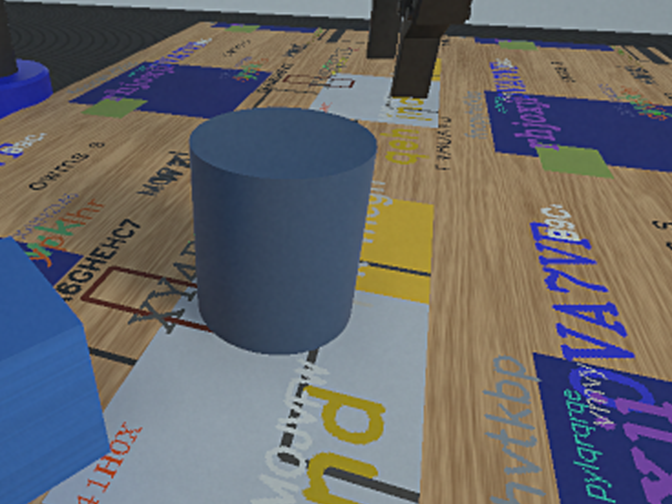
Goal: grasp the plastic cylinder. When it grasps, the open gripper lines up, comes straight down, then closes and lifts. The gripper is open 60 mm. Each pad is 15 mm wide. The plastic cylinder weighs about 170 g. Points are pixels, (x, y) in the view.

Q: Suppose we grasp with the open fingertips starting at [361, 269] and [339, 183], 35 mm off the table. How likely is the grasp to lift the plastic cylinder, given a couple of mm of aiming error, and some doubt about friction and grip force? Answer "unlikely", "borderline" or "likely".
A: borderline
